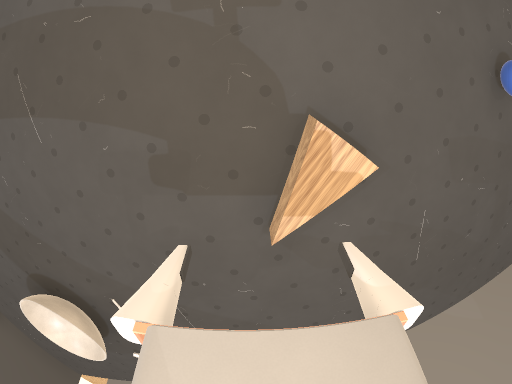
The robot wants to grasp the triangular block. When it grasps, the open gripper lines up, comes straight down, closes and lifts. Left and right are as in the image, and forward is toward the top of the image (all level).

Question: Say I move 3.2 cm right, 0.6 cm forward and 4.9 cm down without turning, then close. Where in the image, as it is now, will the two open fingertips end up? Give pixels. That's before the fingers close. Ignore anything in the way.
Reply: [243, 201] and [357, 199]

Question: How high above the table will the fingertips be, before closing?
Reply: 1.0 cm

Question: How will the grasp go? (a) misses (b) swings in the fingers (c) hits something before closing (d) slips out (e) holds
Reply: e
